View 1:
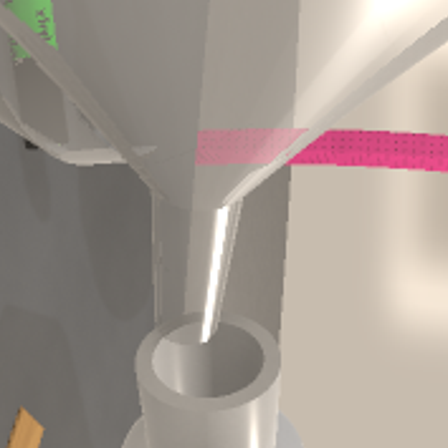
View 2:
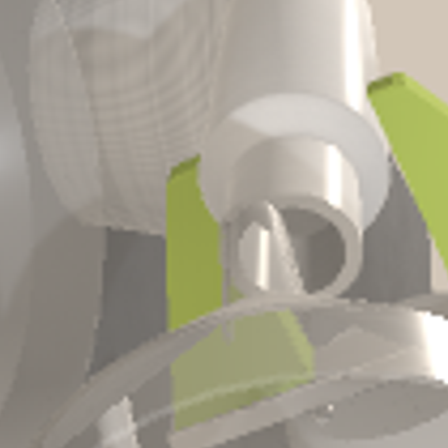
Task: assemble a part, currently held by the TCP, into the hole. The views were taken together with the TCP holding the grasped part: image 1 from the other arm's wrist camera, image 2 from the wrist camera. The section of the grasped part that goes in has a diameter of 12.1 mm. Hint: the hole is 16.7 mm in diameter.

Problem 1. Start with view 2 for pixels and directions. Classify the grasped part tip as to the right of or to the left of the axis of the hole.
left
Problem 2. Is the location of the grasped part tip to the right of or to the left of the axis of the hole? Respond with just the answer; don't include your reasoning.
left
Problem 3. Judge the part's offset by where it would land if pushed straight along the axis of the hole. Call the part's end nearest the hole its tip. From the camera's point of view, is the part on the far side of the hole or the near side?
The near side
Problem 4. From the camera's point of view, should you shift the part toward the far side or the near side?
The far side
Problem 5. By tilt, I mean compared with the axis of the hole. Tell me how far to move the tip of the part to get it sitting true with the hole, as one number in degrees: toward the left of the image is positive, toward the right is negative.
-7.1°
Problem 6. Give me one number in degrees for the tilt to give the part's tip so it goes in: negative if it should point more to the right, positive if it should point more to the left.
-7.1°
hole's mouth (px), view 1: [208, 357]
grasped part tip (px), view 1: [186, 322]
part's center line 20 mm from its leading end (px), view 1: [194, 218]
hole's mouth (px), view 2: [292, 253]
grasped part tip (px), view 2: [251, 227]
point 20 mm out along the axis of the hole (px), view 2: [290, 331]
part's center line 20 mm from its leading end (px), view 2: [263, 304]
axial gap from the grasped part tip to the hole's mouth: 1 mm
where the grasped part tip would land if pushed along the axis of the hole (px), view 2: [252, 225]
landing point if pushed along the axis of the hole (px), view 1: [186, 326]
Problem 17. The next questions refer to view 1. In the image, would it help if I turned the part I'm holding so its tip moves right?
Yes
